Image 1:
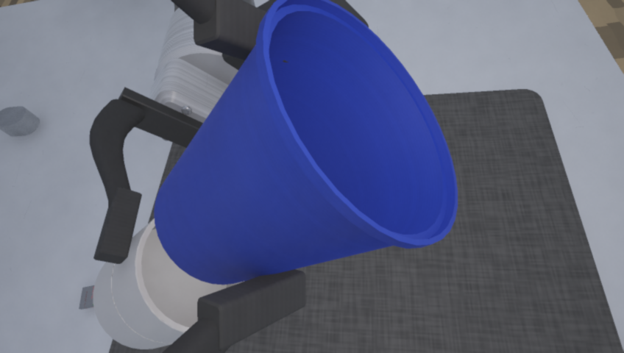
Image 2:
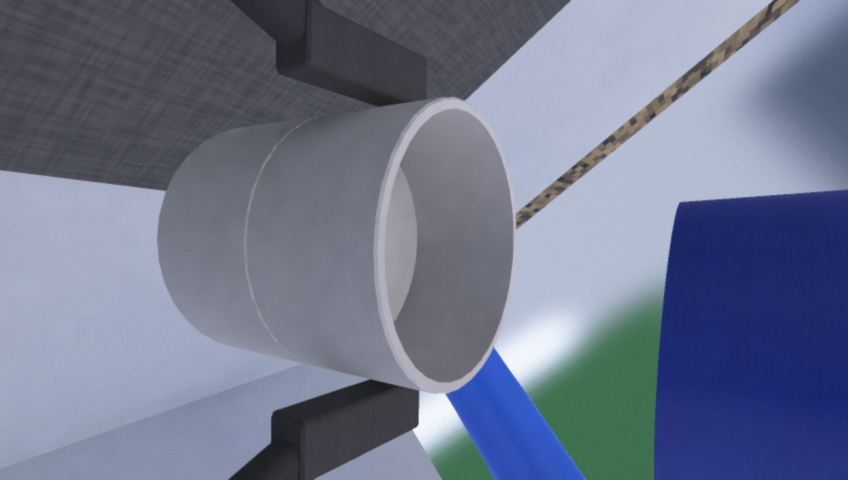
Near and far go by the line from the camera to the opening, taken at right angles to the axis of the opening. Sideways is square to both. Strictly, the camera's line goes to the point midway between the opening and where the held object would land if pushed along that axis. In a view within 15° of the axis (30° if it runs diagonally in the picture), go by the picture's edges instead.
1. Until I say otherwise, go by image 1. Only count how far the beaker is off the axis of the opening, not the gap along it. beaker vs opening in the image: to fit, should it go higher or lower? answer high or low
low

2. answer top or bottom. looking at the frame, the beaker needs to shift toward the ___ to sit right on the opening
bottom

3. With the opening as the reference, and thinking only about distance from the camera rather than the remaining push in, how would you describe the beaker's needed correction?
Further from the camera

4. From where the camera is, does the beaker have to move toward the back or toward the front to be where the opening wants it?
back
